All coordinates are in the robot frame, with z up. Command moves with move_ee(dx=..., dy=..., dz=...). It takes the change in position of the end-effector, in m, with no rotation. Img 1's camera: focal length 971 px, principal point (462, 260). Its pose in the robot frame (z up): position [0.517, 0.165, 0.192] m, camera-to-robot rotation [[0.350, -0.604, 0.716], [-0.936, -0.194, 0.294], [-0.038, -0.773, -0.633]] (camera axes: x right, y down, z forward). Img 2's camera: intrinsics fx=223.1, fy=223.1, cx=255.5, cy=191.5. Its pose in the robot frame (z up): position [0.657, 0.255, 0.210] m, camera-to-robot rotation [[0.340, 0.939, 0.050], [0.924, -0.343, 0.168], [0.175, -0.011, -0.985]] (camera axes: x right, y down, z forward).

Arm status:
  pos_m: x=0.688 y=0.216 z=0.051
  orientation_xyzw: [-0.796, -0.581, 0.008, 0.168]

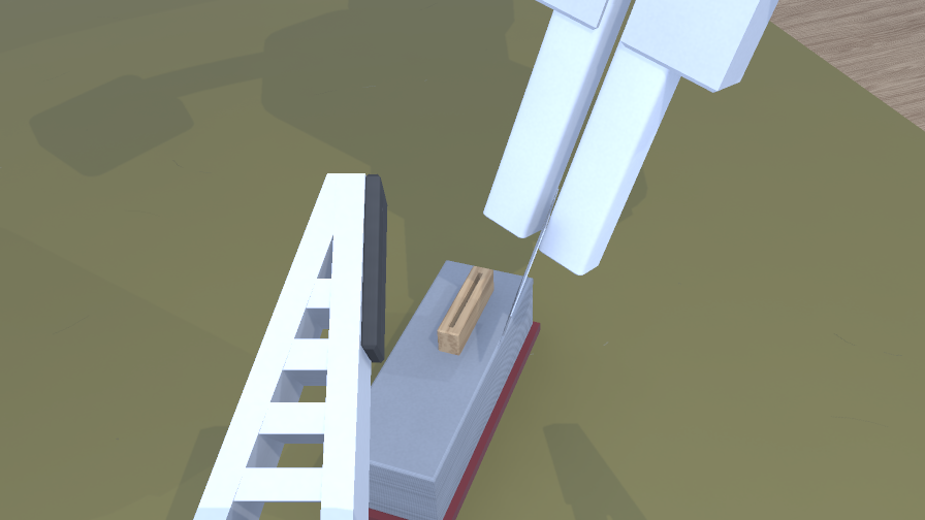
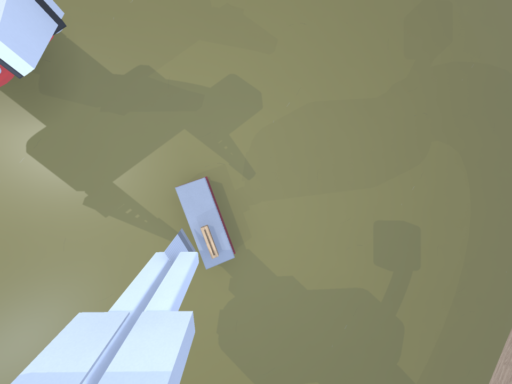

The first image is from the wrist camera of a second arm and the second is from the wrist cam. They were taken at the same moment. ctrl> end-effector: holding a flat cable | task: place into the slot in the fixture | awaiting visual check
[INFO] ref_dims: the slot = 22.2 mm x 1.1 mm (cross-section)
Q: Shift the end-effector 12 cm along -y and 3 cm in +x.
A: move_ee(dx=0.030, dy=-0.120, dz=0.000)
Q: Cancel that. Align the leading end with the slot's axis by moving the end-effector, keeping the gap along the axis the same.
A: move_ee(dx=0.009, dy=0.014, dz=0.000)
